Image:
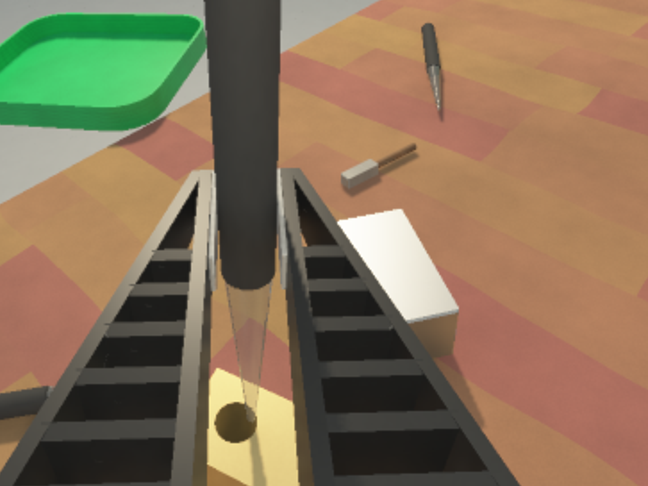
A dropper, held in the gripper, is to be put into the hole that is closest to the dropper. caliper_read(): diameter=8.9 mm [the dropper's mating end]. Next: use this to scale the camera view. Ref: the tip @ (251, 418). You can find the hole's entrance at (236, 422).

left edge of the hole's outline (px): (214, 423)
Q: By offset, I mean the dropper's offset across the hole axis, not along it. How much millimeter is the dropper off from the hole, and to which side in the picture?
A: 4 mm to the right
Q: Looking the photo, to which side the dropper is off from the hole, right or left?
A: Right
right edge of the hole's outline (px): (257, 420)
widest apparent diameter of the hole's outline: 43 px
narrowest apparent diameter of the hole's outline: 41 px
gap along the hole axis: 0.001 m
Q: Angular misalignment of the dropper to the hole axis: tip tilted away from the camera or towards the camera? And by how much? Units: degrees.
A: 0°
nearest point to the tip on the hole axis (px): (235, 419)
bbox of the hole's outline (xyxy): [214, 402, 257, 443]
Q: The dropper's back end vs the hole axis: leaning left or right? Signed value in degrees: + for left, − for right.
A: 0
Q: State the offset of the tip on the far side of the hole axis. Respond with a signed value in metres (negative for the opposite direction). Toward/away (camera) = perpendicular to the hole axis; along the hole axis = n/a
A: 0.000
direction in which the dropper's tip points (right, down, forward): [0.00, 0.78, 0.63]
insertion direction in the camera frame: [0.00, 0.78, 0.63]
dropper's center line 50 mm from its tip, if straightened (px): (248, 273)
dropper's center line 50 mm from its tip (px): (248, 273)
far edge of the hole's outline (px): (235, 402)
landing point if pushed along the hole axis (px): (251, 421)
